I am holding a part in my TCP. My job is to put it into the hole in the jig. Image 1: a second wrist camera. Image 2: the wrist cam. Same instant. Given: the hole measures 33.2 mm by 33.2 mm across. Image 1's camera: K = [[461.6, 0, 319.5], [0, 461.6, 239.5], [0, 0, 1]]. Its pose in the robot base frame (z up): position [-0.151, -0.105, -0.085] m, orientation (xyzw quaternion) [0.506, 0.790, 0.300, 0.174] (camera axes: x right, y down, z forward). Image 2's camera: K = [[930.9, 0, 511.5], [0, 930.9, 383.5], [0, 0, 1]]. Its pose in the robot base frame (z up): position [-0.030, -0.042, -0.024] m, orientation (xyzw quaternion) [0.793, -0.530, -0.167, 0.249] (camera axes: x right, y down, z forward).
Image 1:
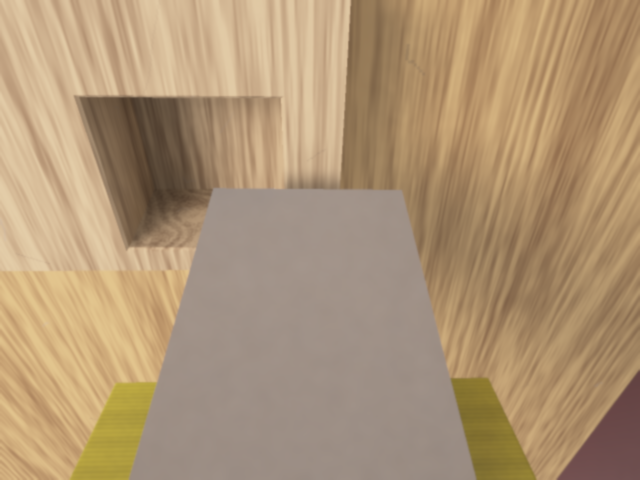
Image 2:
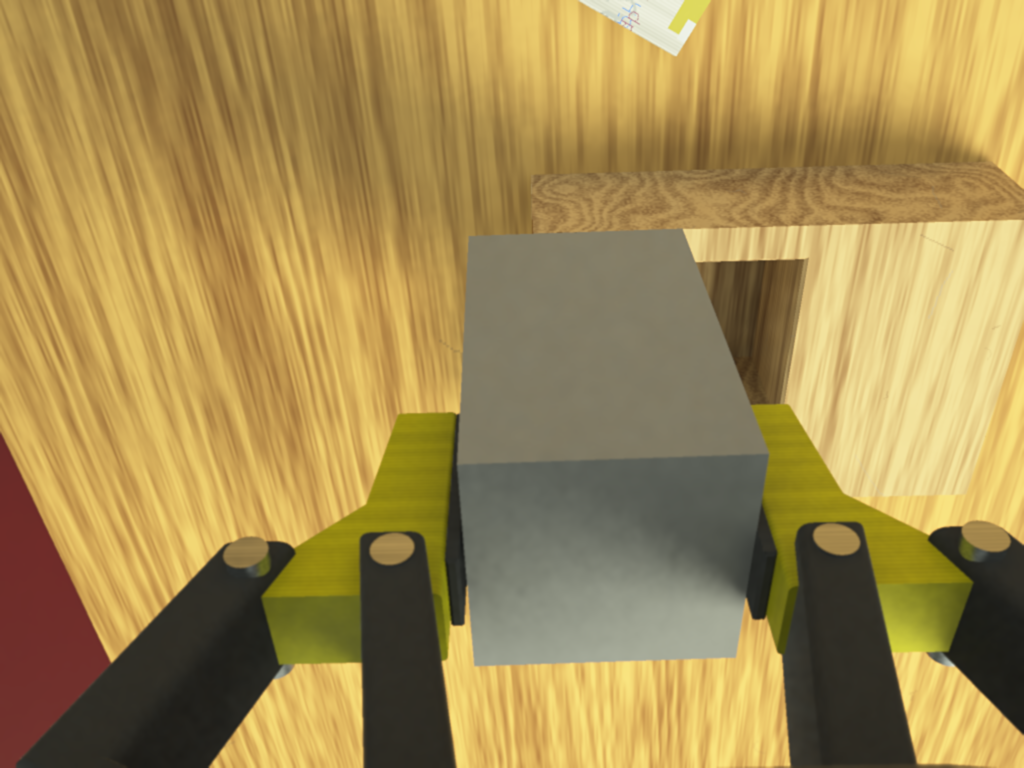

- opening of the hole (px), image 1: (195, 183)
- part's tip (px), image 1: (307, 258)
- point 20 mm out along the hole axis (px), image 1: (173, 254)
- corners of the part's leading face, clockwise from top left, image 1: (213, 188), (401, 190), (381, 313), (232, 312)
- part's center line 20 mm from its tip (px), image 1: (306, 344)
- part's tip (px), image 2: (574, 324)
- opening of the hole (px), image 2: (693, 349)
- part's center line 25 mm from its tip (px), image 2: (587, 419)
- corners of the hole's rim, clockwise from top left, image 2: (599, 266), (805, 260), (777, 423), (595, 428)
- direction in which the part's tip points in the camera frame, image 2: [-0.02, -0.57, 0.82]
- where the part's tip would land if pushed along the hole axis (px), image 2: (571, 296)
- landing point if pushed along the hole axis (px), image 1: (307, 228)
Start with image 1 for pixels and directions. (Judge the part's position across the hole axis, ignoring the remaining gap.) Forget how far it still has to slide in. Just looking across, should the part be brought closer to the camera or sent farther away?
closer
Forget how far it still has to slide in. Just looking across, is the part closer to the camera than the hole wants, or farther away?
farther away
